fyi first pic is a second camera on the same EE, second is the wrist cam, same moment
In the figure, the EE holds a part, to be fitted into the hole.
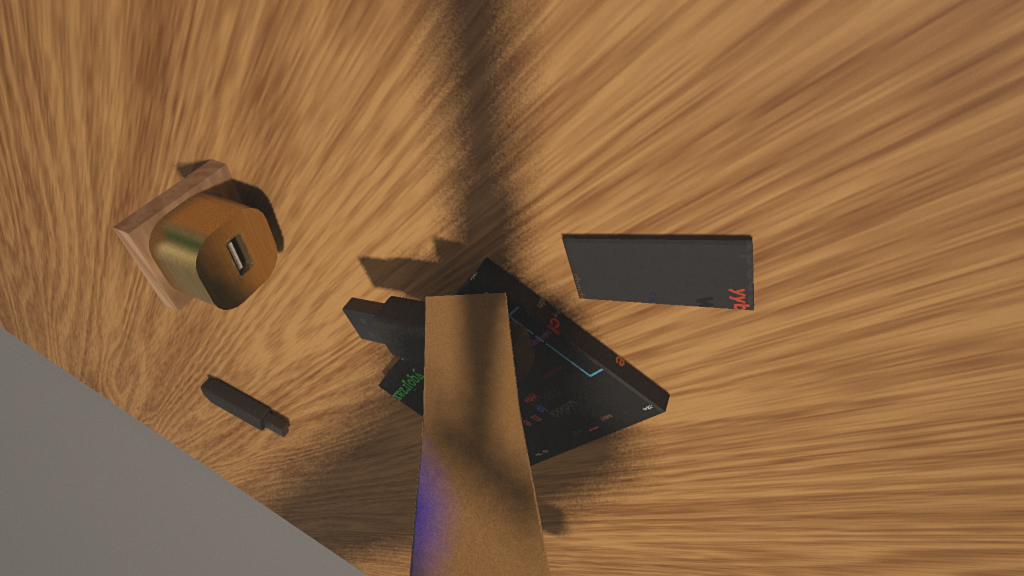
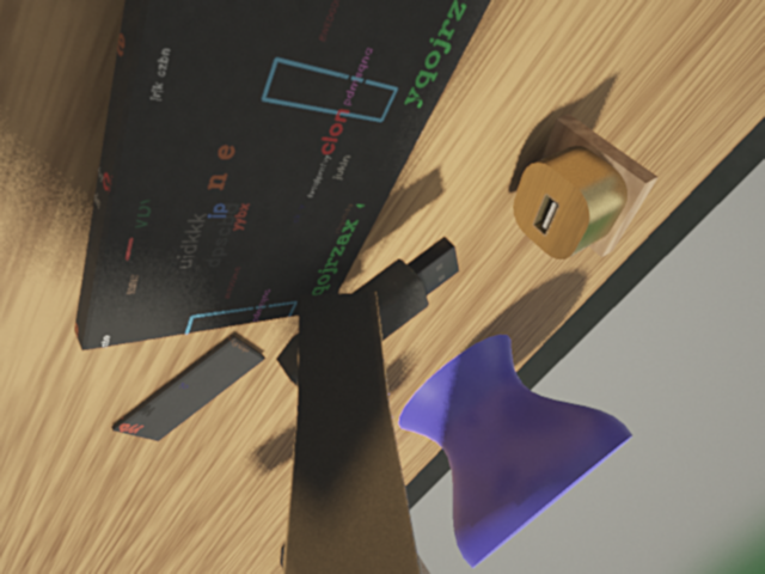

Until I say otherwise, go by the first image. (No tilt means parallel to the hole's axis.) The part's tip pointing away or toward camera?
away
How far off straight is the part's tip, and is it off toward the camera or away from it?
15°, away from the camera
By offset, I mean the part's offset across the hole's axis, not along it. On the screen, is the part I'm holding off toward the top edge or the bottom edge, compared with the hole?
bottom
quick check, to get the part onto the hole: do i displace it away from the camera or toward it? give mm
toward the camera, 5 mm
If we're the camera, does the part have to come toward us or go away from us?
toward us
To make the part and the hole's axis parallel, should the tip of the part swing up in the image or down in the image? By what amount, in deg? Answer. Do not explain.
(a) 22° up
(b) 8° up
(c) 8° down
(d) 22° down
b
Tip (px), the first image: (356, 318)
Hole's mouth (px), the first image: (240, 255)
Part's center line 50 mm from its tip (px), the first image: (524, 353)
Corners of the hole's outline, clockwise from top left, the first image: (225, 244), (239, 232), (253, 265), (241, 276)
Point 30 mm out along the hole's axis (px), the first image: (331, 290)
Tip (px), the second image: (452, 253)
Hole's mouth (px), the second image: (545, 215)
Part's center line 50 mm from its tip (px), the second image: (290, 375)
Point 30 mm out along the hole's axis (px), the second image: (466, 255)
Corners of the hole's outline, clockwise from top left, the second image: (546, 194), (558, 204), (545, 235), (533, 225)
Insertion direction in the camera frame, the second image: [0.83, -0.42, 0.38]
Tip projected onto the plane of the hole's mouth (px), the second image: (555, 201)
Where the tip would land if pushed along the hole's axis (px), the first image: (244, 273)
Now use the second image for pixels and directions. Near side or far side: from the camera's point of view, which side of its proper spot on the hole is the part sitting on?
Near side
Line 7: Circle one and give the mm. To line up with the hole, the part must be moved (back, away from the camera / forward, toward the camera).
Back, away from the camera, 6 mm
